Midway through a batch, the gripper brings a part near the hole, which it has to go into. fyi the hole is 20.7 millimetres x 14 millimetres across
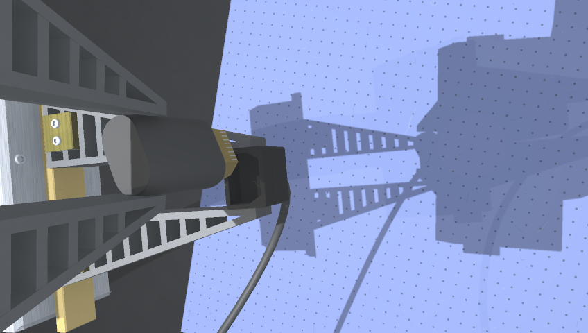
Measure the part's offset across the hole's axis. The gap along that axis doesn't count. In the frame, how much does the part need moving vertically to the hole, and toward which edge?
10 mm, toward the bottom edge
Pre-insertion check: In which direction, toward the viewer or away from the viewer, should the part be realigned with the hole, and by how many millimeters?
Toward the viewer, 8 mm
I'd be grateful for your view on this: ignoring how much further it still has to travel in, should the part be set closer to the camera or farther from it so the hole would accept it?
closer
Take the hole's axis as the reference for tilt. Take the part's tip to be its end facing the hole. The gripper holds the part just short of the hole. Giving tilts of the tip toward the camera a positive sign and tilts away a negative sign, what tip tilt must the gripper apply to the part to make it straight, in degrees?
-7.5°
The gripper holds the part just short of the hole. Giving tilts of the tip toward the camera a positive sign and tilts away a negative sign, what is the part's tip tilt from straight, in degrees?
+7.5°
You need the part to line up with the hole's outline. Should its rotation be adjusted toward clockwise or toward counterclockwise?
It should be adjusted toward clockwise.
